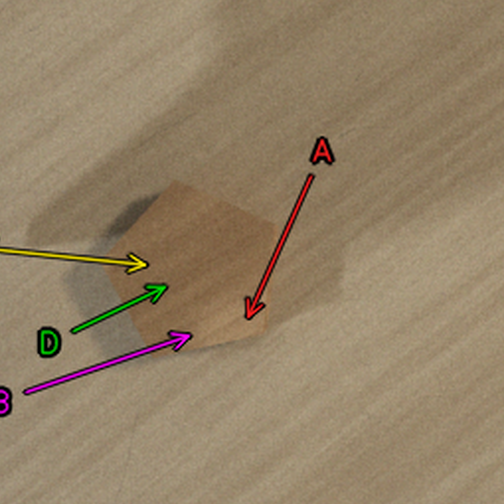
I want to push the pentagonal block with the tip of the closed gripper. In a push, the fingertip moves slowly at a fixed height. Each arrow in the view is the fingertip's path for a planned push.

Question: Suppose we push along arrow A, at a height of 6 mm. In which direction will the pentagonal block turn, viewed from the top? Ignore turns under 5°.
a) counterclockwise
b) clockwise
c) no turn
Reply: b

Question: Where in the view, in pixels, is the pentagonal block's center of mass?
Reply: [197, 270]

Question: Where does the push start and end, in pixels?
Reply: From [311, 176] to [248, 316]
